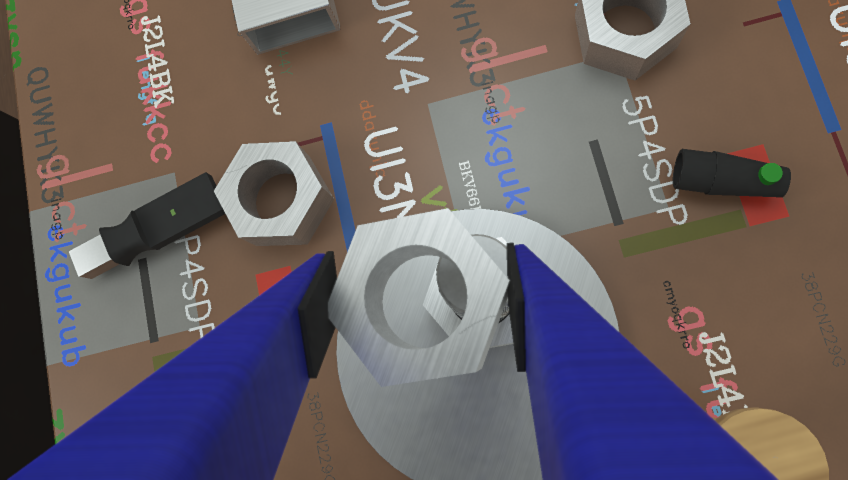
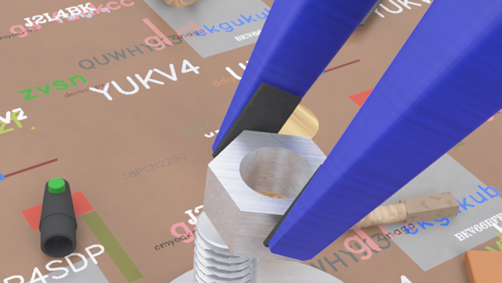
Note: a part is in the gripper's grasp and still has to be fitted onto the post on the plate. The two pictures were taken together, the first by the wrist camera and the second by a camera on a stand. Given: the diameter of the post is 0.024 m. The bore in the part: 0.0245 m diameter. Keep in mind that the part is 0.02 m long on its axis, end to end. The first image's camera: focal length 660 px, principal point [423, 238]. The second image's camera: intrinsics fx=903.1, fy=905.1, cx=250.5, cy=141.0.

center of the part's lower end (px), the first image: [428, 301]
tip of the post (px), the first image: [476, 273]
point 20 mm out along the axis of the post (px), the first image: [473, 263]
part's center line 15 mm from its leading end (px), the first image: [418, 297]
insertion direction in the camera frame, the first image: [0.12, 0.18, 0.98]
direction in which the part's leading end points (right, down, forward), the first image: [0.15, 0.15, 0.98]
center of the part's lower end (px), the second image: [268, 216]
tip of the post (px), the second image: [229, 223]
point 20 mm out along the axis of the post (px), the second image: [233, 180]
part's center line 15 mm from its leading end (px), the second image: [274, 184]
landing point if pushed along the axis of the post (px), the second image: [265, 243]
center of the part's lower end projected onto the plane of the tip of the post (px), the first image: [432, 305]
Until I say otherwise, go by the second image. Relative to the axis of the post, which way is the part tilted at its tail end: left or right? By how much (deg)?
right, 3°
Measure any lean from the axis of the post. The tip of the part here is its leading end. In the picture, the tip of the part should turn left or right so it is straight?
right
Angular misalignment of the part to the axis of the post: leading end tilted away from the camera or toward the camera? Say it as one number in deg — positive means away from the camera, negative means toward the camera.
1
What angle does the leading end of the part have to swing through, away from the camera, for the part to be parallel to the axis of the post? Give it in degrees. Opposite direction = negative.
-1
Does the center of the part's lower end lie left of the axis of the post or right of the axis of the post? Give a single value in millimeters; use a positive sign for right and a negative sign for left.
13.1
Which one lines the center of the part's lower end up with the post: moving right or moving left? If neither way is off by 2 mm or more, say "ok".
left
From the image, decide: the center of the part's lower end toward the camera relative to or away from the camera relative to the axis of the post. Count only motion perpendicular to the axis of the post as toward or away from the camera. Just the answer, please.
toward
